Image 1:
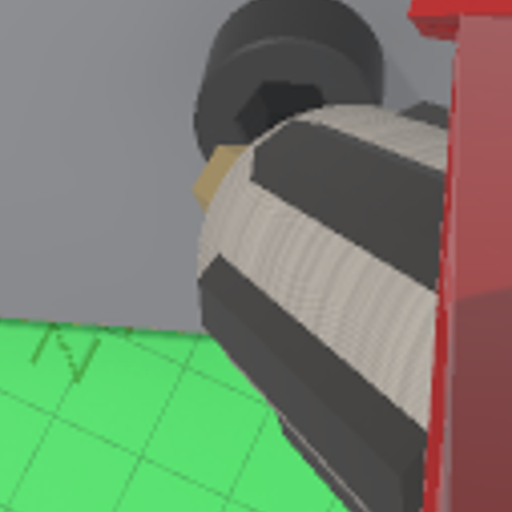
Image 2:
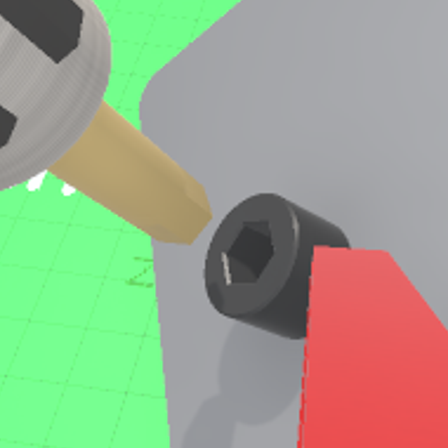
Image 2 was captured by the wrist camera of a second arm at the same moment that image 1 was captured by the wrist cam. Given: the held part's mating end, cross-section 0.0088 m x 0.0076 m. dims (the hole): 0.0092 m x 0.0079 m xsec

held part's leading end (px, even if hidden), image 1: (241, 188)
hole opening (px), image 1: (287, 125)
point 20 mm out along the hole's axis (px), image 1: (269, 234)
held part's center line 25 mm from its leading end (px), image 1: (302, 227)
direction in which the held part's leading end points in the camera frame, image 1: [-0.30, 0.05, 0.95]
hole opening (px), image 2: (247, 252)
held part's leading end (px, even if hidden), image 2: (182, 215)
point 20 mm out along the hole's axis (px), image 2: (128, 200)
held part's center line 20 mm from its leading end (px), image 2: (109, 160)
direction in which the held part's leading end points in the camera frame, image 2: [0.24, 0.41, 0.88]
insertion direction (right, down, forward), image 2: [0.63, 0.43, 0.65]
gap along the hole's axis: 9.6 mm
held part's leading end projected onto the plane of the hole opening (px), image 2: (235, 238)
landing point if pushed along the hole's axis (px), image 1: (251, 138)
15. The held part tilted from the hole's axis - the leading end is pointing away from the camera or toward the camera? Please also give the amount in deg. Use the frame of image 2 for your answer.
25° away
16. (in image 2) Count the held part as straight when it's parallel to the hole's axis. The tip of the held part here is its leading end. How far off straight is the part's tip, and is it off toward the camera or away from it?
25°, away from the camera
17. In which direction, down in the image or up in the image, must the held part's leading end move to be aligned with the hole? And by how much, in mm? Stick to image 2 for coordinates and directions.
1.0 mm down
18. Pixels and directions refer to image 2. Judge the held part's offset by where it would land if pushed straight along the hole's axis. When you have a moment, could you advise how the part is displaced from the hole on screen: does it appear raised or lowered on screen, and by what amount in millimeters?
Raised, 1.0 mm
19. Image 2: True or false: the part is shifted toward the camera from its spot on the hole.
False
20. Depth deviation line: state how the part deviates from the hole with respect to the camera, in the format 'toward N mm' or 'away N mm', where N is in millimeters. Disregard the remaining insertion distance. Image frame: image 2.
away 3.4 mm
